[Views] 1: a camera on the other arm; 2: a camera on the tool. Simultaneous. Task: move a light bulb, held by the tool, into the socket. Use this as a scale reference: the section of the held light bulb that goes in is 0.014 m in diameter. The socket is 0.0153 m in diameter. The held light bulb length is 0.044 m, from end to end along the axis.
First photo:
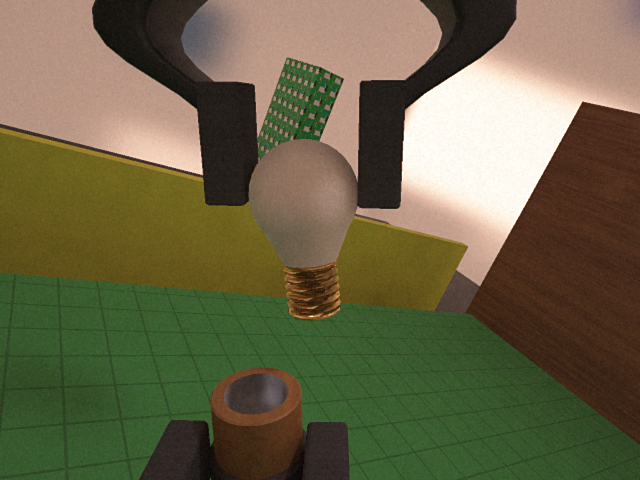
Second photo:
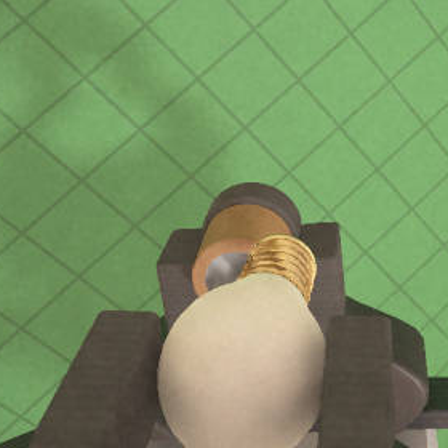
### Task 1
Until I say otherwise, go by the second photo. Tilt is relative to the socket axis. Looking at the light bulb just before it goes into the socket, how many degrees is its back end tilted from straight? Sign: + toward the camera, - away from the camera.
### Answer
+2°

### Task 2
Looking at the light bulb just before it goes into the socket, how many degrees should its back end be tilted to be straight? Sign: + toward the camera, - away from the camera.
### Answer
-2°

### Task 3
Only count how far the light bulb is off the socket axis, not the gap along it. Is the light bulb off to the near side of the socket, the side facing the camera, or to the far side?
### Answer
near

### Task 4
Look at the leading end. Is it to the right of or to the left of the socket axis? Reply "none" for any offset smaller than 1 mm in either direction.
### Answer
Right

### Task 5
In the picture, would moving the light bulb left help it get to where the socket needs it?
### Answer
Yes

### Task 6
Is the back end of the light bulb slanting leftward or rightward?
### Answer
It slants leftward.

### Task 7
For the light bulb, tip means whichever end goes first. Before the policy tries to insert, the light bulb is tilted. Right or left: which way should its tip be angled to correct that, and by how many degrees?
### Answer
Left, 5 degrees
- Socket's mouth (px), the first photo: [256, 392]
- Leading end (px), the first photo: [314, 310]
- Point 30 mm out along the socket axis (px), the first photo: [249, 276]
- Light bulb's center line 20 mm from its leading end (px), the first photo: [307, 235]
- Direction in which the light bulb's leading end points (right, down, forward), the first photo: [0.08, 0.97, 0.24]
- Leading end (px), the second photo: [283, 263]
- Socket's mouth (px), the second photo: [238, 280]
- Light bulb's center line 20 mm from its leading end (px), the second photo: [259, 328]
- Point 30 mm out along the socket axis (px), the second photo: [210, 382]
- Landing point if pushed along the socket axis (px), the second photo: [291, 222]
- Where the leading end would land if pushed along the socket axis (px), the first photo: [315, 359]

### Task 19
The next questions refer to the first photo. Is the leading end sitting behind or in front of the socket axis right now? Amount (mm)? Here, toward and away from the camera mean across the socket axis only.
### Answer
Behind, 12.6 mm
